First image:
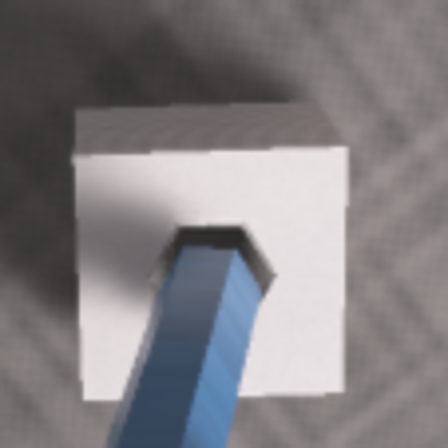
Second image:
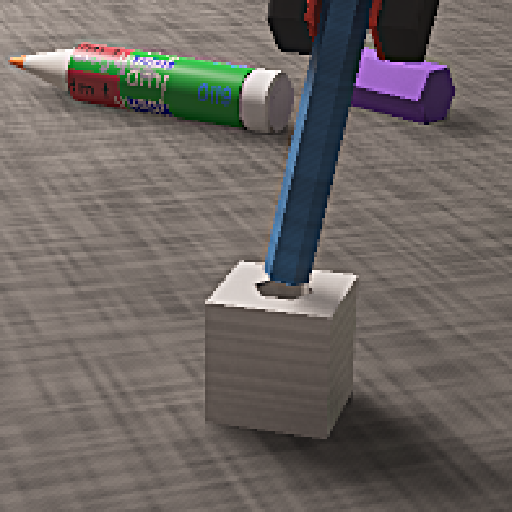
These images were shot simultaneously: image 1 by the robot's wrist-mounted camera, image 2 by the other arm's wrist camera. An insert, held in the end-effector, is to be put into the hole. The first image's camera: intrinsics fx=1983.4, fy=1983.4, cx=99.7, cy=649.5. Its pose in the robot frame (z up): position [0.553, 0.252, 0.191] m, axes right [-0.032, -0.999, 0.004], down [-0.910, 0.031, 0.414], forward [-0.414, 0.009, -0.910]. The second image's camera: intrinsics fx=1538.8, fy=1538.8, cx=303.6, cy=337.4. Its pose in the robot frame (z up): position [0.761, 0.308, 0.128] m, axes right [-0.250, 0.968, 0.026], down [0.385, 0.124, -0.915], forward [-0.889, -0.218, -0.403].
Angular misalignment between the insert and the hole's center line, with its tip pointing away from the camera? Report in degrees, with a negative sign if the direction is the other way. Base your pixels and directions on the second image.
-5

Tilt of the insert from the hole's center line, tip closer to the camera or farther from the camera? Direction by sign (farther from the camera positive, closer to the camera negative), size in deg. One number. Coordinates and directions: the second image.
-5
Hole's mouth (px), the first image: [211, 277]
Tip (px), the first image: [210, 290]
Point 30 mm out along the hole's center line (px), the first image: [234, 379]
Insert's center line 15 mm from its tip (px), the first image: [189, 361]
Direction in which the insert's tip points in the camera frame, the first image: [0.15, -0.53, 0.84]
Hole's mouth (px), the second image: [283, 288]
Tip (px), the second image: [285, 278]
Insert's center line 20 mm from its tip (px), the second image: [309, 172]
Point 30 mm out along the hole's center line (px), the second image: [287, 127]
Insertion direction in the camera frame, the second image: [-0.03, 0.91, 0.40]
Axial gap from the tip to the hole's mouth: 1.8 mm
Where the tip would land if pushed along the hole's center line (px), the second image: [285, 287]
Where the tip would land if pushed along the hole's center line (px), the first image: [209, 285]
